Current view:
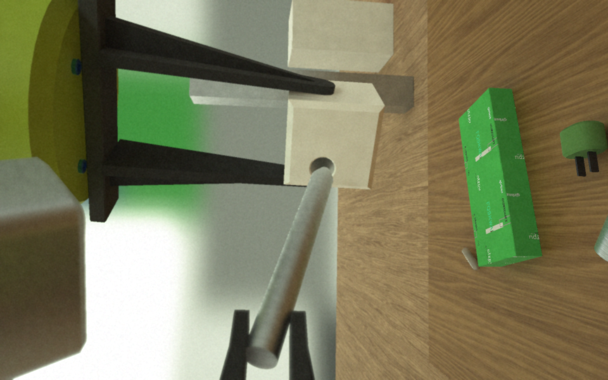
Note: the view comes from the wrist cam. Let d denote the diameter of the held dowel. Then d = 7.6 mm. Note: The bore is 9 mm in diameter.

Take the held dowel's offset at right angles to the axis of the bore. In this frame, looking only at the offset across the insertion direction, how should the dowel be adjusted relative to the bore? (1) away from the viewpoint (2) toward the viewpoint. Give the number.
1
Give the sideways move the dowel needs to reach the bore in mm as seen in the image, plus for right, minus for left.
-0.6 mm
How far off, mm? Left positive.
-0.6 mm
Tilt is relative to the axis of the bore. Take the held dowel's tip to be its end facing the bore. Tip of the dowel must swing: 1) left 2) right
1
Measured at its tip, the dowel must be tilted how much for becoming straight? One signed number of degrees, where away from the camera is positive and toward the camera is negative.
+6°
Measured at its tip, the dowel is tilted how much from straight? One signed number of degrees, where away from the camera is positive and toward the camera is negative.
-6°
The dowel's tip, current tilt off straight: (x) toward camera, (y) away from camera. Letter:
x
